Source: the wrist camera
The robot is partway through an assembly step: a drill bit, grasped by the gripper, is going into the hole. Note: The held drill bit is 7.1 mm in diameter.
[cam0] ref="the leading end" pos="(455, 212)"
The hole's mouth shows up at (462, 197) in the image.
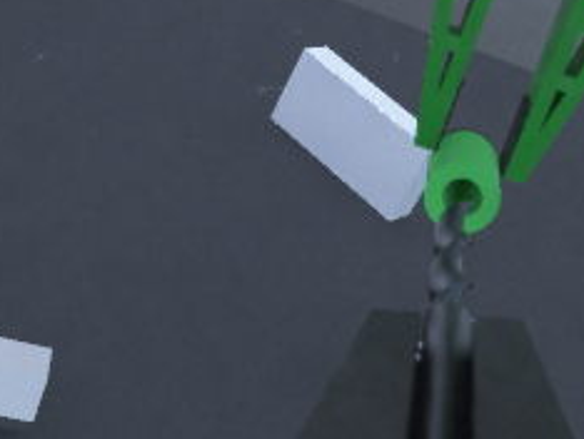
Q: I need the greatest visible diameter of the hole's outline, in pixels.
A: 41 px
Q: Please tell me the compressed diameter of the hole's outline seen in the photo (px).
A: 38 px
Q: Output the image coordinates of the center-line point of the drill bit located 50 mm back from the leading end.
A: (446, 337)
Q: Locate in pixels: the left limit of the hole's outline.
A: (441, 196)
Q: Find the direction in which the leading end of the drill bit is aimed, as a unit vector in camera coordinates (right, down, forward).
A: [0.09, -0.23, 0.97]
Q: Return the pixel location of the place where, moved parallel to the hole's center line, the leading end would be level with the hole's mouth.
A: (457, 181)
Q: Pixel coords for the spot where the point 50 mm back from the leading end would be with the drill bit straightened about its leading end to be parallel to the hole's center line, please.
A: (449, 340)
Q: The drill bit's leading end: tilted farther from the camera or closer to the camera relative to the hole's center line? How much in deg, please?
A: 0°
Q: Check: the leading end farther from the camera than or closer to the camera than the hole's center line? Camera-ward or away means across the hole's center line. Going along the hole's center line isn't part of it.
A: closer
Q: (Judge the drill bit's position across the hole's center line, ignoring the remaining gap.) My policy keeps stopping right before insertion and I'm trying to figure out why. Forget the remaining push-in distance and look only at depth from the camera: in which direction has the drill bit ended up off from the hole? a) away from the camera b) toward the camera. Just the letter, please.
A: b
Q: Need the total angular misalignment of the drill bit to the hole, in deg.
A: 1°
